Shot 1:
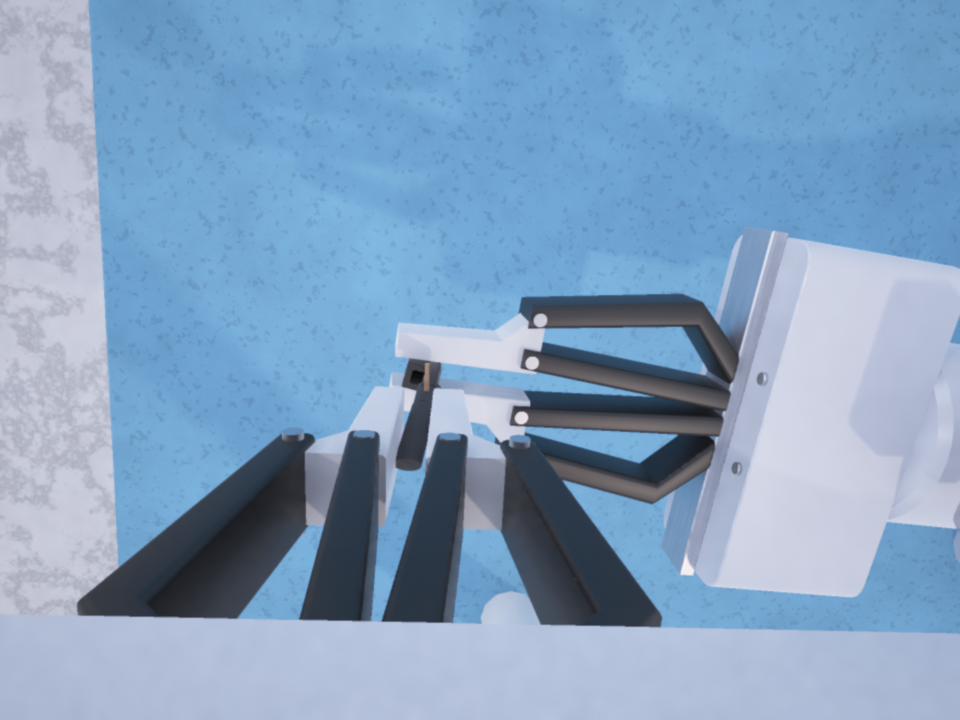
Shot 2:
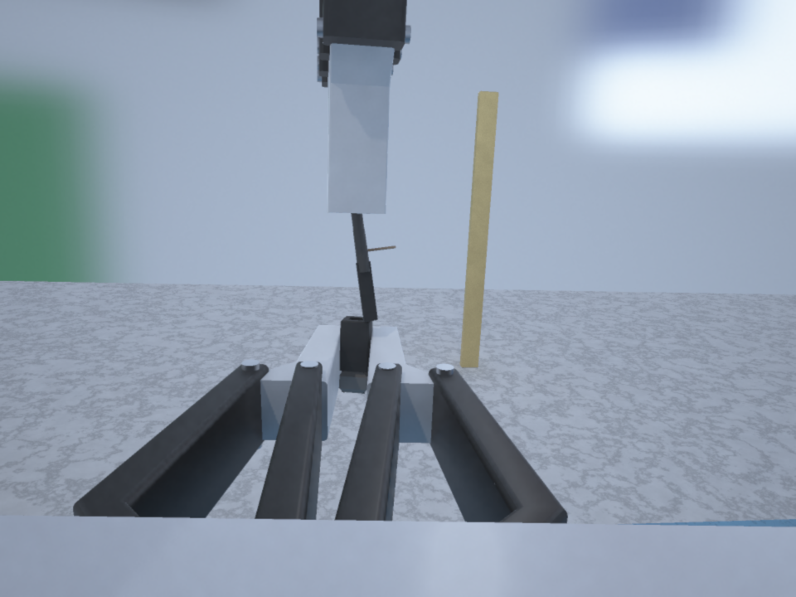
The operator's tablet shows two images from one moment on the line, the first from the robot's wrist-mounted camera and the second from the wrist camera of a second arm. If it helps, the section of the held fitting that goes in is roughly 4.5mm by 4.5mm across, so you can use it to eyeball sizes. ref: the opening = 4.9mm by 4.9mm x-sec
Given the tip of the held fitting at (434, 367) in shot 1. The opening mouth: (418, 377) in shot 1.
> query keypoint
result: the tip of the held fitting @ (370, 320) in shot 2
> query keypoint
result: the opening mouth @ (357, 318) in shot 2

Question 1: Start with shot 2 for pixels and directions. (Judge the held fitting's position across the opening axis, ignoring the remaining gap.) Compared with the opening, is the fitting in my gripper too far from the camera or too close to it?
It's too close to the camera.

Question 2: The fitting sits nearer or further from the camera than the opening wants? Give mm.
Nearer, 5.1 mm.

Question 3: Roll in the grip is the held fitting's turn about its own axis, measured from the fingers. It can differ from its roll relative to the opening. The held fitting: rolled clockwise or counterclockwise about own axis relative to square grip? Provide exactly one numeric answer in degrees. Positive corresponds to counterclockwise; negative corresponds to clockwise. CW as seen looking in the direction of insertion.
0

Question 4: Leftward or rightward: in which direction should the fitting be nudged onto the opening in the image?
Leftward

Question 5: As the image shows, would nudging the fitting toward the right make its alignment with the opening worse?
Yes

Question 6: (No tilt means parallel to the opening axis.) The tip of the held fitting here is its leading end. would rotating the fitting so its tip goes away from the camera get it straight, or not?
yes

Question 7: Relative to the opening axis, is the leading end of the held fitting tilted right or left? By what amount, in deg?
right, 9 deg

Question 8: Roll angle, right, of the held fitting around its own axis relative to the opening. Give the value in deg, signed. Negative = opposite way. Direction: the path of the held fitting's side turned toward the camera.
14
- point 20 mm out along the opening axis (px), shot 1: (414, 395)
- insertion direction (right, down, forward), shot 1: [-0.03, -0.24, 0.97]
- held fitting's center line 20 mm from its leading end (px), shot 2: (362, 256)
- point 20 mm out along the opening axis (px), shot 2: (358, 256)
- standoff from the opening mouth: 0.6 mm
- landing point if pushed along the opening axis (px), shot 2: (370, 322)
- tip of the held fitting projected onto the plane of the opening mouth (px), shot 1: (434, 367)
